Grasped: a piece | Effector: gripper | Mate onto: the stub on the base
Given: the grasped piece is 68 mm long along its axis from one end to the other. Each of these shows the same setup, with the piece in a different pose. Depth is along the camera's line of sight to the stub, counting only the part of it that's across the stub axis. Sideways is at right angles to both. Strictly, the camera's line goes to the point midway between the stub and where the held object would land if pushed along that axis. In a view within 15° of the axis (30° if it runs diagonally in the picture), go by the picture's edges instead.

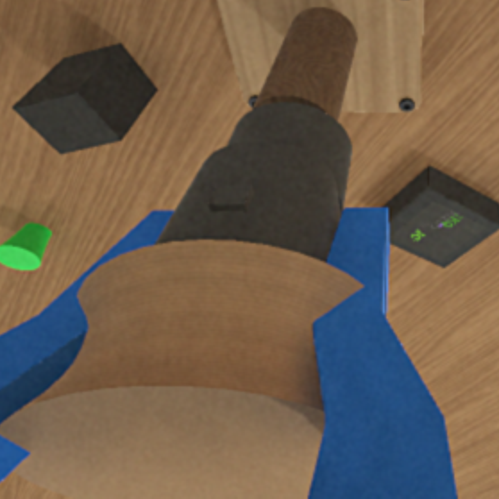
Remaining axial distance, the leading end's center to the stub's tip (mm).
6.9 mm

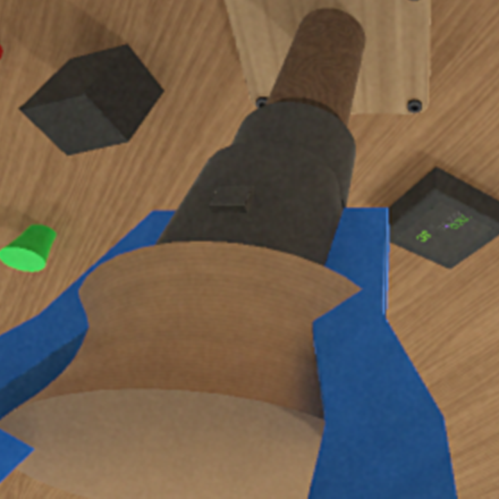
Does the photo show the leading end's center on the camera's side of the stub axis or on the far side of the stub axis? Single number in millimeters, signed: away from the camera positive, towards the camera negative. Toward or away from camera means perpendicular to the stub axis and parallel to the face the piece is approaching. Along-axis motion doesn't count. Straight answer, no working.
0.0
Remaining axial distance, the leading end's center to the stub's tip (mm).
6.0 mm

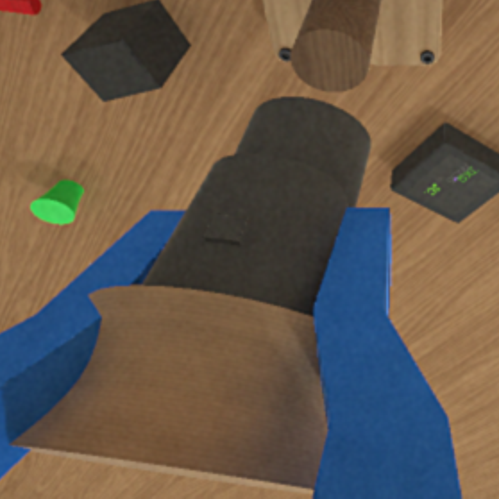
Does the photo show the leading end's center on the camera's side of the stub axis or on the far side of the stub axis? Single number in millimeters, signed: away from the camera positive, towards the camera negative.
+1.7
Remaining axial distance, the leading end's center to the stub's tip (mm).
28.2 mm

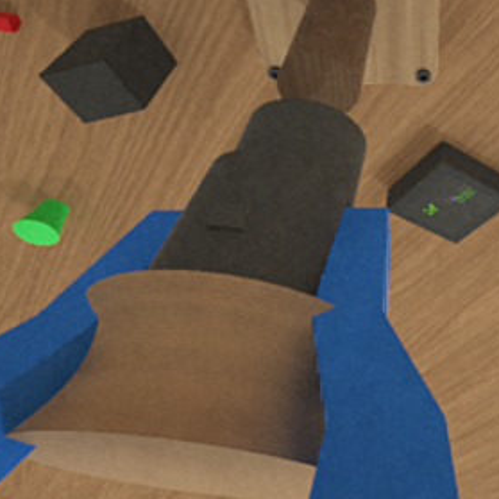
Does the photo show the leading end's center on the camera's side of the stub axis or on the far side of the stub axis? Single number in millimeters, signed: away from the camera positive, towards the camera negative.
+3.0
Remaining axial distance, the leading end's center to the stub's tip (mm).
16.5 mm

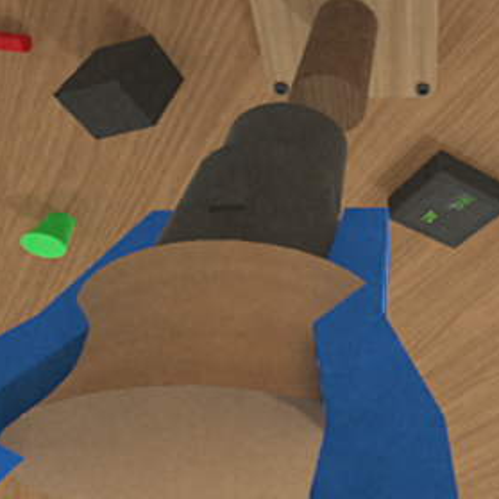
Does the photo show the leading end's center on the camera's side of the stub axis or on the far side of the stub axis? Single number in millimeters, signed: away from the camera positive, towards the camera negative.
-0.7
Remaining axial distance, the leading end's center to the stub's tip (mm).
19.5 mm

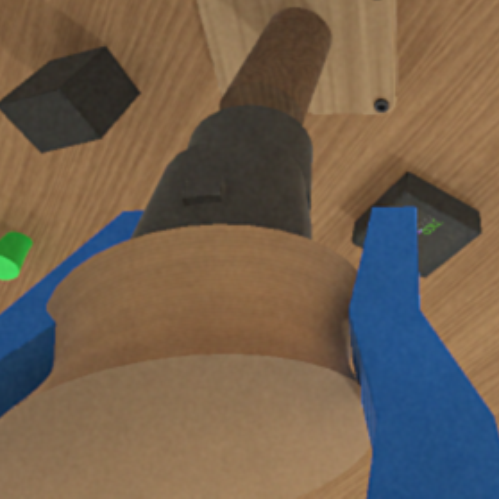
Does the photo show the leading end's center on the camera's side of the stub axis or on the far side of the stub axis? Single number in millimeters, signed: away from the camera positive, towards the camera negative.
+0.4
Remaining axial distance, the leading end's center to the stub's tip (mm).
13.2 mm

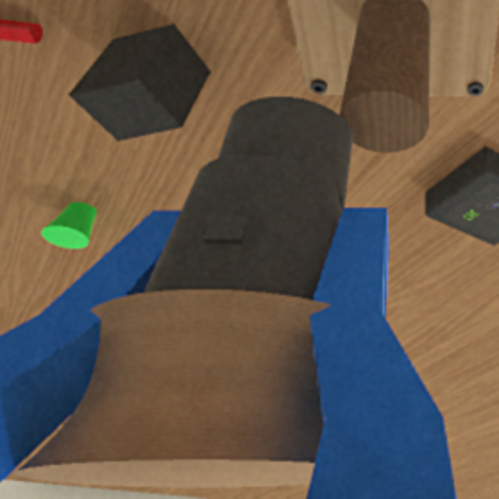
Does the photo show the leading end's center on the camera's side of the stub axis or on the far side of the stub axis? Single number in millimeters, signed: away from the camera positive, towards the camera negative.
+7.2
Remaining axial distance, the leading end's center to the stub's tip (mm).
1.9 mm

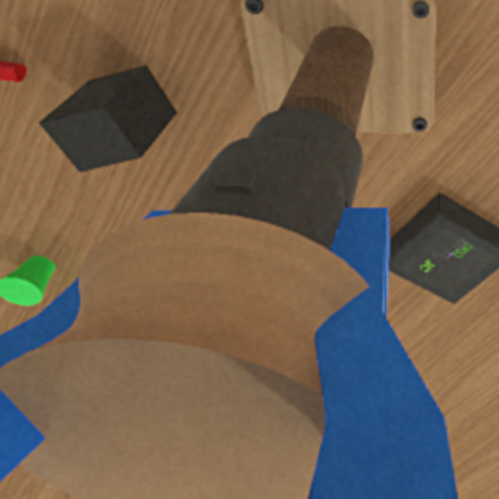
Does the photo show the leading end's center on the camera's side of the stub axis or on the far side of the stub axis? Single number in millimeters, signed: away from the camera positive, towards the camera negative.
-0.1
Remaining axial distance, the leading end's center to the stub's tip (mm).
10.6 mm
